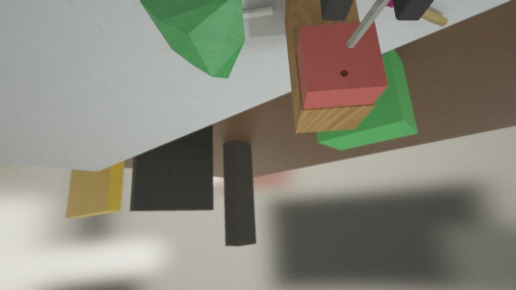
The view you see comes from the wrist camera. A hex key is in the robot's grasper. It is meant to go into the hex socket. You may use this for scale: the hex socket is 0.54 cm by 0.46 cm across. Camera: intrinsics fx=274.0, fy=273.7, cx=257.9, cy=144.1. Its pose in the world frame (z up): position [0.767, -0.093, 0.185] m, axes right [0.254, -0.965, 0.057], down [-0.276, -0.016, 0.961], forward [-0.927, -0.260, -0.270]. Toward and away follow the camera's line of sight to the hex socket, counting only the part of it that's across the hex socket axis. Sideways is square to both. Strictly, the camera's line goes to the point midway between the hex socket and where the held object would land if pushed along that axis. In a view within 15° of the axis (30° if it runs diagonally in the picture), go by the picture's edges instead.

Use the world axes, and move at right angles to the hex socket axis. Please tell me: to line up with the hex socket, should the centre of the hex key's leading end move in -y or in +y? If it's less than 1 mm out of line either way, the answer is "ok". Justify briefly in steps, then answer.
Move right ≈ 3.5 mm, along [0.27, -0.83, 0.49]
Move away from the camera ≈ -1.1 mm, along [0.15, -0.47, -0.87]
y: 3.5 × -0.83 + -1.1 × -0.47 = -2.4 mm
Answer: -y
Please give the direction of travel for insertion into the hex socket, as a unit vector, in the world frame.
[-0.95, -0.31, 0.00]
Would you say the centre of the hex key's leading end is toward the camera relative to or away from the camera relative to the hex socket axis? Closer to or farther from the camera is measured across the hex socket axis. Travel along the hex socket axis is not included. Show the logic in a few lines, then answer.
Tip at (350, 44), hex socket at (344, 72)
Gap along the axis ≈ 24.4 mm
Pushed straight in, it lands at (339, 69)
Its miss has a component of 1.6 px away from the camera
Scale that way ≈ 1.47 px/mm
Offset = 1.6 / 1.47 = 1.1 mm
Answer: away
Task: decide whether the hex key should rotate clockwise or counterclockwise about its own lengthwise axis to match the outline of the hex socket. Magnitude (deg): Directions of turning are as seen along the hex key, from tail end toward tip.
Can't tell exactly from this view: somewhere between 20 deg clockwise and 13 deg counterclockwise. A closer look or another angle would help.
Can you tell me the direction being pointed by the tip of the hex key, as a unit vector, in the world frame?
[-0.99, -0.14, -0.04]
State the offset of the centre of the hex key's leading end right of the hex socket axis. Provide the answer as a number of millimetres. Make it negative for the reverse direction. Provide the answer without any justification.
-3.5
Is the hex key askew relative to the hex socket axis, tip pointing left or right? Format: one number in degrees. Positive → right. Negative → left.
-9
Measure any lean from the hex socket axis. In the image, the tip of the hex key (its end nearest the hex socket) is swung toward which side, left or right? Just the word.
left
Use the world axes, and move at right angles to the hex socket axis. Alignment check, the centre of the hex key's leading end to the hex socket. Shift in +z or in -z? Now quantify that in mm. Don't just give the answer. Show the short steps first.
Move right ≈ 3.5 mm, along [0.27, -0.83, 0.49]
Move away from the camera ≈ -1.1 mm, along [0.15, -0.47, -0.87]
z: 3.5 × 0.49 + -1.1 × -0.87 = 2.7 mm
Answer: +z, 2.7 mm
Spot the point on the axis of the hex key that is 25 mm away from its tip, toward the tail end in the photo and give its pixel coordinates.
(375, 10)
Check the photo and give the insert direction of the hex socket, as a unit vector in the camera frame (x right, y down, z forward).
[0.05, 0.27, 0.96]
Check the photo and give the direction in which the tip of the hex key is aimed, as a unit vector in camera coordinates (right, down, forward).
[-0.12, 0.24, 0.96]
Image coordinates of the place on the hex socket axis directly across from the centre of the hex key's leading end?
(355, 48)
